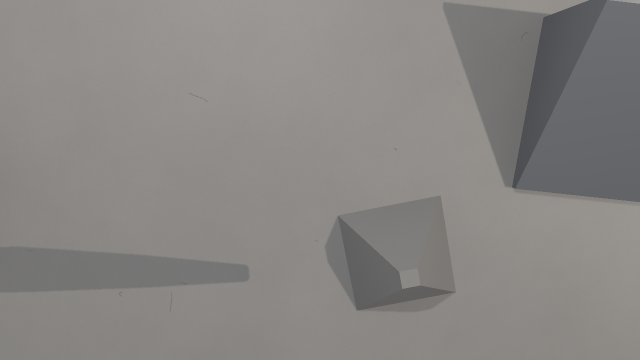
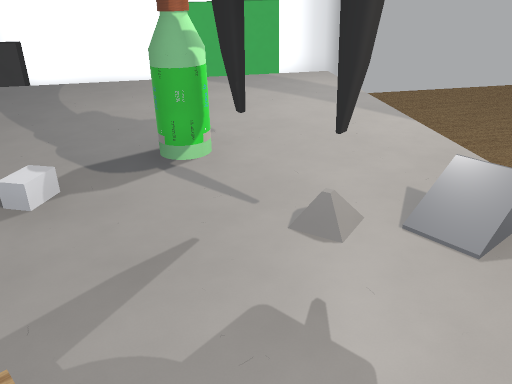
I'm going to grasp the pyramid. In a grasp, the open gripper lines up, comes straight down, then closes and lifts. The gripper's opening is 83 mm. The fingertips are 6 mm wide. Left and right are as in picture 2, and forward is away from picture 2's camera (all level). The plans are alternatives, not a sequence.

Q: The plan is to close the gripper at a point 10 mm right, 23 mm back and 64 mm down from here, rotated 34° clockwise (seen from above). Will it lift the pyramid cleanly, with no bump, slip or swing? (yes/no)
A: no

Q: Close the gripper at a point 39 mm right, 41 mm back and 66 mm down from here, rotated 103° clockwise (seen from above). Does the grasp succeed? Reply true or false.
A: false

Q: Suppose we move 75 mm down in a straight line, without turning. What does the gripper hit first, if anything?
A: The pyramid
